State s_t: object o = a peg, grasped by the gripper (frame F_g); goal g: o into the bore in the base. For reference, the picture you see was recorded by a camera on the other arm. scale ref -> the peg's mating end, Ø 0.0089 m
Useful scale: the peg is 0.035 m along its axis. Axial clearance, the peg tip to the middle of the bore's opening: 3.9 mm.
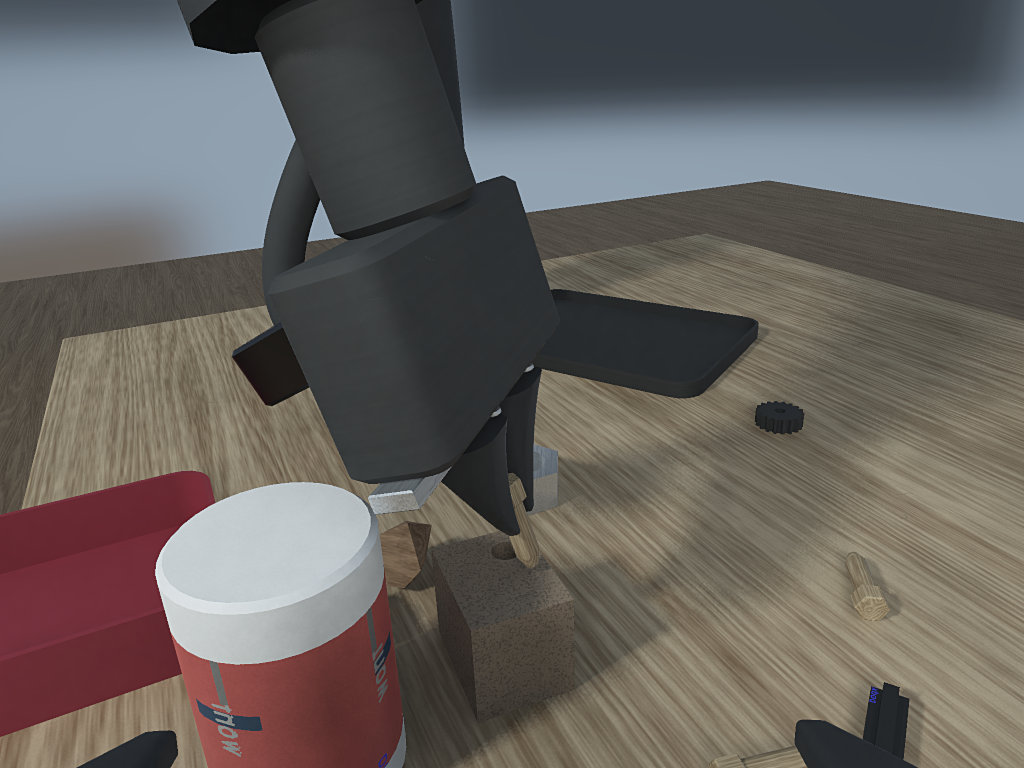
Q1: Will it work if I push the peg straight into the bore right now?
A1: Not yet. Tilt the peg's top 16° right and 4° to the near side, pivoting on its bottom. Shift the peg 9.6 mm left and 13.5 mm to the far side. Then push it straight in.
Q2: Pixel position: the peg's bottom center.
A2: (532, 563)
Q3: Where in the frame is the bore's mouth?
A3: (505, 550)
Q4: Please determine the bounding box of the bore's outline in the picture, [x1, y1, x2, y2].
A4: [491, 541, 520, 560]
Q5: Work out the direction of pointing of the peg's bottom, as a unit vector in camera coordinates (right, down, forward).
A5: [0.31, 0.90, 0.30]
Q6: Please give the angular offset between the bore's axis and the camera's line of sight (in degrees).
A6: 53°
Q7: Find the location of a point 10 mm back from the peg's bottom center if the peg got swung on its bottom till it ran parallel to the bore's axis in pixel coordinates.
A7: (531, 540)
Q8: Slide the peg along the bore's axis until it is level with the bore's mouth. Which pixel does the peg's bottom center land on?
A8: (532, 572)
